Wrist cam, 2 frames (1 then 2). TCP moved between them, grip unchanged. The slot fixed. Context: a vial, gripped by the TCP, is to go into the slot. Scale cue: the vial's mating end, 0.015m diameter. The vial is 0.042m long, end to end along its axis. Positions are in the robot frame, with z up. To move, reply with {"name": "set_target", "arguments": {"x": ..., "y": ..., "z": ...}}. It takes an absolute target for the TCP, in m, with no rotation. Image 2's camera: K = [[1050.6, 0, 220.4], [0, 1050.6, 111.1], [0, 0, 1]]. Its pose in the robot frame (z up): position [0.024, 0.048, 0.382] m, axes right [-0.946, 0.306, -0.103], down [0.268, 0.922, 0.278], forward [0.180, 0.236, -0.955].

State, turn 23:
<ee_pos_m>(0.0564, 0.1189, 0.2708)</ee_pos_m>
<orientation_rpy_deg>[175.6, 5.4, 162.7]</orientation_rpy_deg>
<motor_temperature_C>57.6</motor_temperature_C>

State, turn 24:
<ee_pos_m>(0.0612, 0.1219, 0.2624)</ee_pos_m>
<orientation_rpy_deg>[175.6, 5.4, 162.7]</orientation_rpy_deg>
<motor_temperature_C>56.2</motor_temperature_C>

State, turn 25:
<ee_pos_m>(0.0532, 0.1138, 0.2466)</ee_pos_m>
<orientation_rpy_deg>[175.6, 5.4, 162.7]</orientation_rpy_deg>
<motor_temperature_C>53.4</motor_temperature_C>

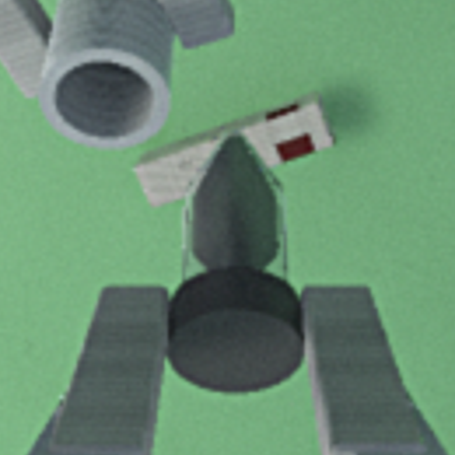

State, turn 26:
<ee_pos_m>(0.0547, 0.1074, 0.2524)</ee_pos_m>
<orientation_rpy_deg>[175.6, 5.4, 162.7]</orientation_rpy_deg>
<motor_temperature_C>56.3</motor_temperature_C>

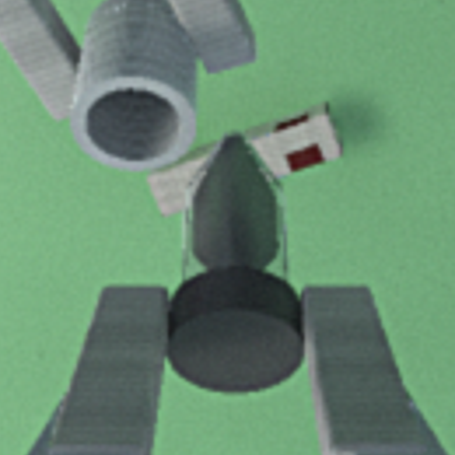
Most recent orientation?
[175.6, 5.4, 162.7]
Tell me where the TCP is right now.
(0.0547, 0.1074, 0.2524)
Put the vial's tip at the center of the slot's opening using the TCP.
{"name": "set_target", "arguments": {"x": 0.0699, "y": 0.1010, "z": 0.2516}}
